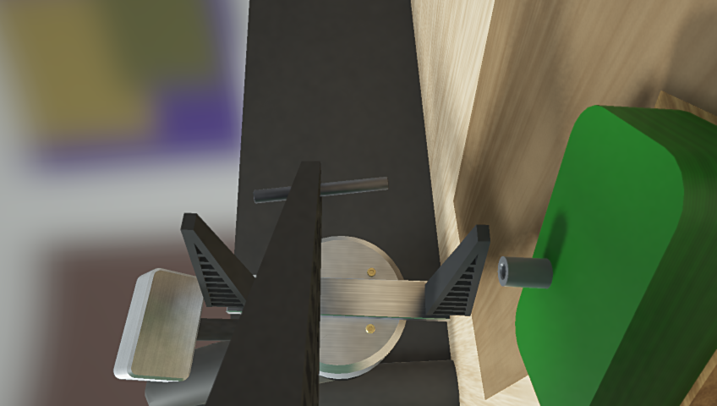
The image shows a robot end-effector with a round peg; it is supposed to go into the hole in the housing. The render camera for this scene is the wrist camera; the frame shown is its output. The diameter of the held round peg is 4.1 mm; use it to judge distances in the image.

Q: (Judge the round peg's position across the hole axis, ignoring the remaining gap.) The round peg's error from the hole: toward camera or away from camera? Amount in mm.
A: Away from camera, 3.1 mm.
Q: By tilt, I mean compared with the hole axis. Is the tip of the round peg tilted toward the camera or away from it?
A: away
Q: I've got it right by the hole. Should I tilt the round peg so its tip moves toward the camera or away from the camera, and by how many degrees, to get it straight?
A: Tip toward the camera, 4.7°
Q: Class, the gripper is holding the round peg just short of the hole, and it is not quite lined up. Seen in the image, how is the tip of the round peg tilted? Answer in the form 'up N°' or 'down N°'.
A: up 9.4°
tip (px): (387, 183)
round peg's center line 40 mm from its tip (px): (258, 196)
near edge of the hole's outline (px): (505, 272)
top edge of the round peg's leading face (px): (386, 176)
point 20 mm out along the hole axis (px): (437, 267)
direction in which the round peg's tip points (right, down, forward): [0.99, -0.11, 0.10]
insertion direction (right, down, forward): [1.00, 0.05, 0.01]
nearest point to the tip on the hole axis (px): (384, 265)
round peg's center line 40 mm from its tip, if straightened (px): (259, 176)
